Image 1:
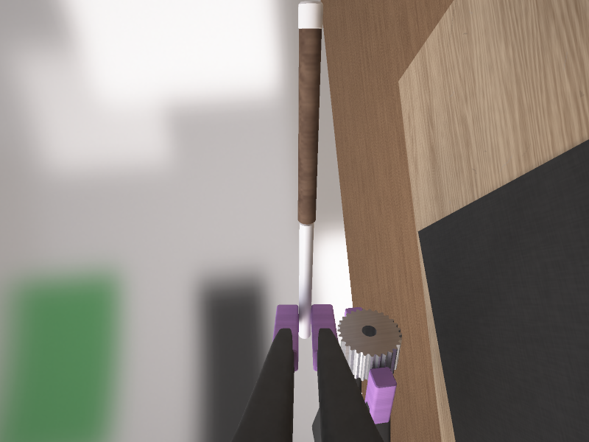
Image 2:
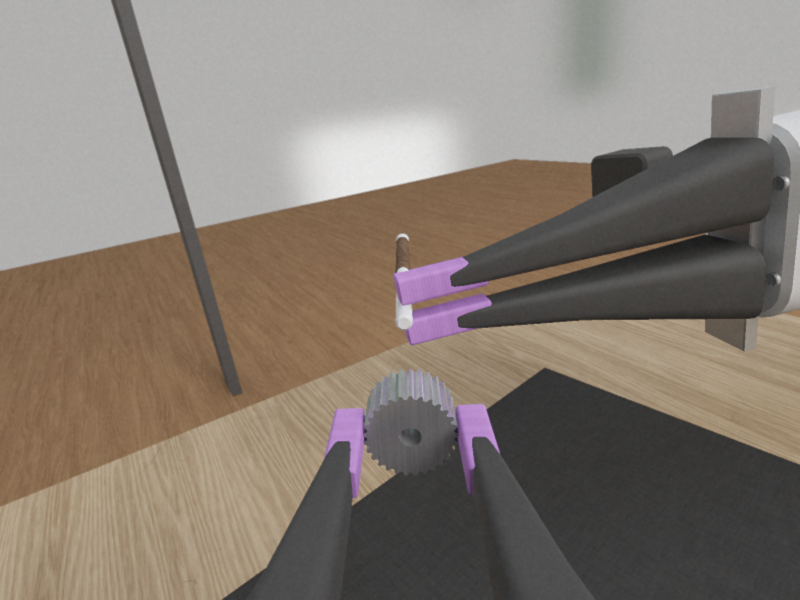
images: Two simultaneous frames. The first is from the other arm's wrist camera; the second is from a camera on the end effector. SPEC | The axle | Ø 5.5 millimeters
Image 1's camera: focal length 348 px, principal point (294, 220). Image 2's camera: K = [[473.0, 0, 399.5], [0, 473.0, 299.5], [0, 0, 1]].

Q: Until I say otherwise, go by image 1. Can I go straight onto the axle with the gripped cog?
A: No. Move the gripped cog 29 mm to the left and 8 mm toward the viewer. Then slide it straight on.
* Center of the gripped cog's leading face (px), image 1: (369, 330)
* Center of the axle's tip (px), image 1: (304, 335)
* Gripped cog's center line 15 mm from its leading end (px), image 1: (366, 353)
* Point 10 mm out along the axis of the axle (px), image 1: (304, 350)
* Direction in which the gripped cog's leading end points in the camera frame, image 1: [-0.03, -0.88, -0.48]
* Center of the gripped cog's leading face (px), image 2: (410, 406)
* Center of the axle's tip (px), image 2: (404, 323)
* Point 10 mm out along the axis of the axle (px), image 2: (404, 335)
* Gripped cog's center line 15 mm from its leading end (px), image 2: (410, 434)
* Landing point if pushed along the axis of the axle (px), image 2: (410, 405)
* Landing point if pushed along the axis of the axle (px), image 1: (369, 329)
